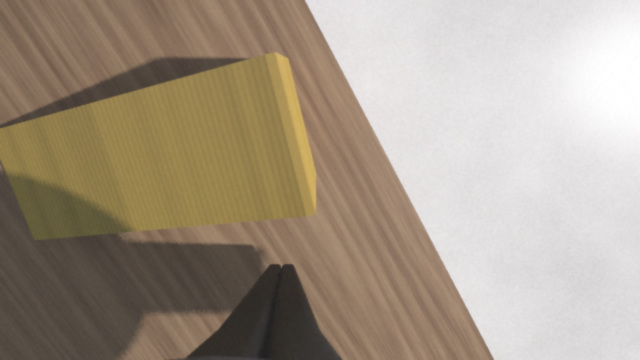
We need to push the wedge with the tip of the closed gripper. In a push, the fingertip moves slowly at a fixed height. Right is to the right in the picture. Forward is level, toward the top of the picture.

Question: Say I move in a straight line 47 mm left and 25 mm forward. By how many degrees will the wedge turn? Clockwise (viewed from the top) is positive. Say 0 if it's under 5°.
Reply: 21

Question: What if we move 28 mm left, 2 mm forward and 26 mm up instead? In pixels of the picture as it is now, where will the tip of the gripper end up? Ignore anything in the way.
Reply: (150, 322)

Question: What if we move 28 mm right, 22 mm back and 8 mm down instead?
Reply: (376, 329)

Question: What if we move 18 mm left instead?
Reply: (218, 276)

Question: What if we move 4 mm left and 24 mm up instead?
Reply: (255, 323)
